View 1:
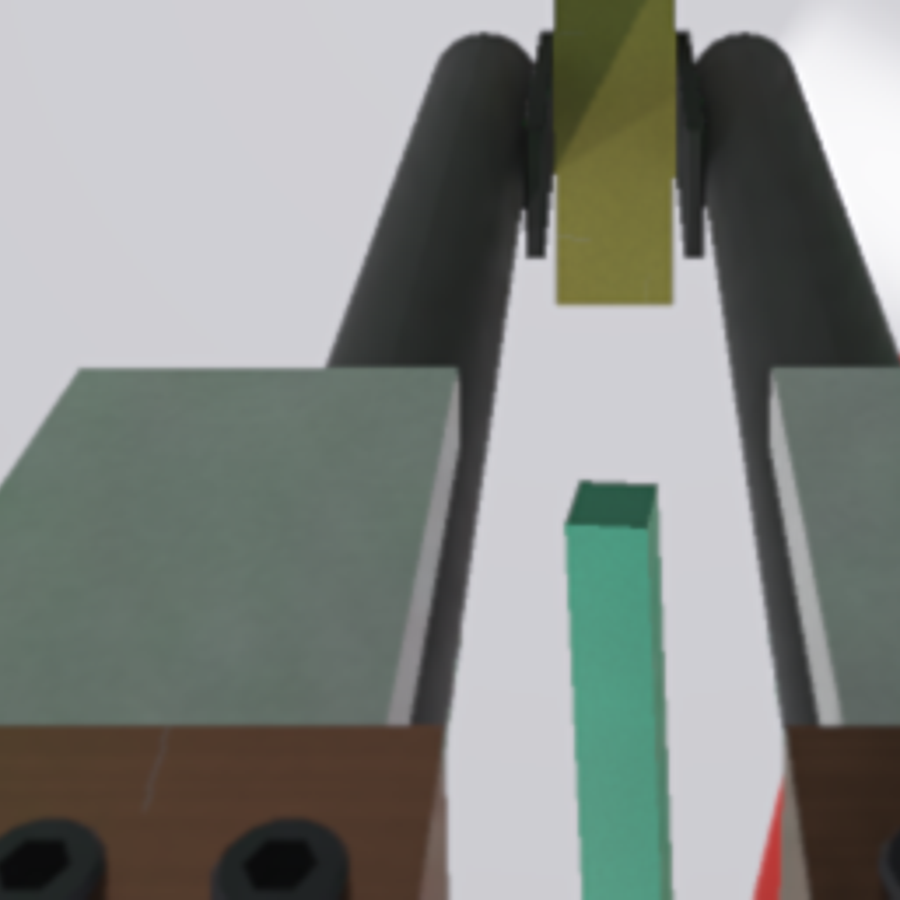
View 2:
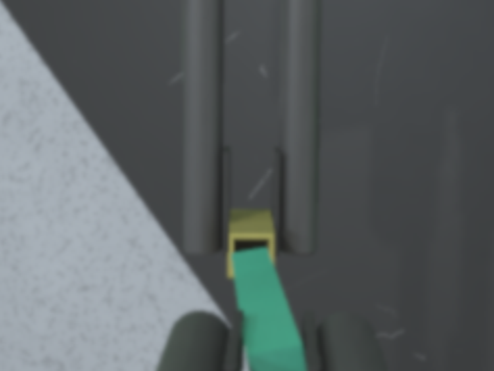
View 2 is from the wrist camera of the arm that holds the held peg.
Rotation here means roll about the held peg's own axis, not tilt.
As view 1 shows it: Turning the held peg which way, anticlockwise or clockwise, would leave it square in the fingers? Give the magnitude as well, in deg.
9° anticlockwise

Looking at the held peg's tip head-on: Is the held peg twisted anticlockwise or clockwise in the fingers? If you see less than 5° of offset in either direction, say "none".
Clockwise

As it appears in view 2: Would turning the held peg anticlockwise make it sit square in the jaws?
No

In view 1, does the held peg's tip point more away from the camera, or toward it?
Toward

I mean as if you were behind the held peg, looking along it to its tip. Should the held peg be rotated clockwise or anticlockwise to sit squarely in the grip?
Clockwise
